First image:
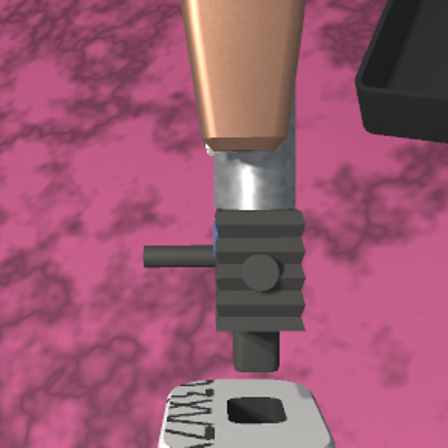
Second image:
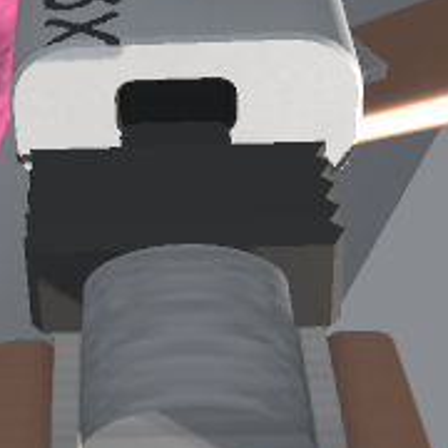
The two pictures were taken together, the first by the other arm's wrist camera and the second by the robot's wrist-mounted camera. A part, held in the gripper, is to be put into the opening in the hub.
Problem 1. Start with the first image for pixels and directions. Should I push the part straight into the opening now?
Yes. It's lined up and straight, so guide it straight in.

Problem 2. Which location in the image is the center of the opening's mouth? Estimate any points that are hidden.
(255, 409)

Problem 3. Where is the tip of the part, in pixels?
(255, 363)

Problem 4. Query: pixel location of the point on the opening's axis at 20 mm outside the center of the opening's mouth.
(254, 261)

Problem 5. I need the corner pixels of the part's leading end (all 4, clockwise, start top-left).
(233, 355), (273, 355), (279, 372), (235, 372)

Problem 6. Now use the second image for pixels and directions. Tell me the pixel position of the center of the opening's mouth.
(176, 107)

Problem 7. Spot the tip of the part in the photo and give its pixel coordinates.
(175, 144)

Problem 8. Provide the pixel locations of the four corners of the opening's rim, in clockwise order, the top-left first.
(118, 84), (233, 80), (233, 131), (120, 134)

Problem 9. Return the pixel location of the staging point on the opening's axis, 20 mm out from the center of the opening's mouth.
(186, 236)

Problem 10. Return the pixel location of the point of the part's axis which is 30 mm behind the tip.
(190, 367)

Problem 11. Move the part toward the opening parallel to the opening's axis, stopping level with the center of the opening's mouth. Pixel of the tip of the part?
(172, 107)

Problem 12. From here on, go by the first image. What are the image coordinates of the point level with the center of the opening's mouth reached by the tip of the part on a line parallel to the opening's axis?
(255, 408)
